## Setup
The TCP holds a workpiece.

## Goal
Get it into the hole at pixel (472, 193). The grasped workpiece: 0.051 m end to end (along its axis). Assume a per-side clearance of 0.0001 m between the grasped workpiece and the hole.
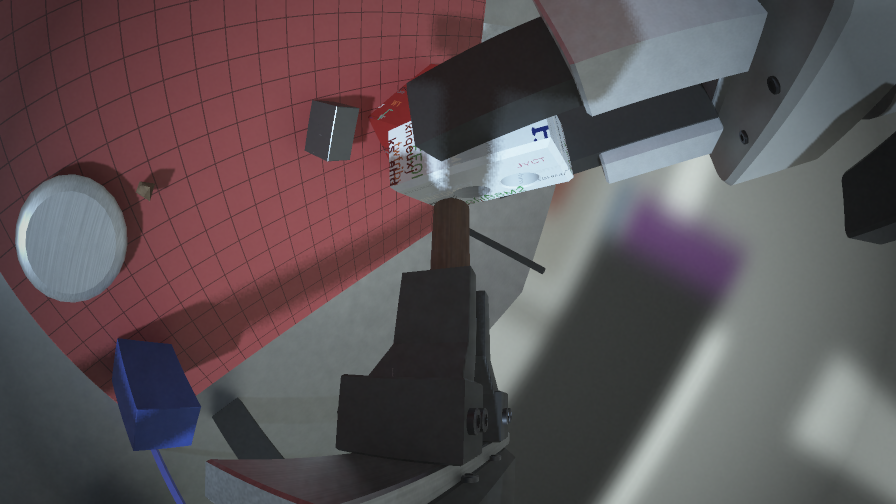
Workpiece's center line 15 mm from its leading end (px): (450, 245)
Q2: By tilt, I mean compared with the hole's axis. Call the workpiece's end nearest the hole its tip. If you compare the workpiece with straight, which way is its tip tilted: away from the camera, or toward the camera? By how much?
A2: Away from the camera, 18.0 degrees
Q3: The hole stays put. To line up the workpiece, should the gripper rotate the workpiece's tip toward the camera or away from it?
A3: Rotate the tip 18.0° toward the camera.
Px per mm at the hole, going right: 2.9
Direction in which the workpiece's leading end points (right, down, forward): [0.03, -0.89, 0.45]
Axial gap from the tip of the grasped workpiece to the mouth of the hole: 4.1 mm
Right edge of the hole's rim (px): (490, 191)
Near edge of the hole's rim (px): (471, 186)
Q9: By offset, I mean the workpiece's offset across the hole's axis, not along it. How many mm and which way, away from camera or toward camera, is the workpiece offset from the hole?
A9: 2.5 mm away from the camera.
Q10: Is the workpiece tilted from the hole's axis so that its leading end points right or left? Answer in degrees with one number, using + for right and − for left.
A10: 4.7
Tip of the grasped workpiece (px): (451, 208)
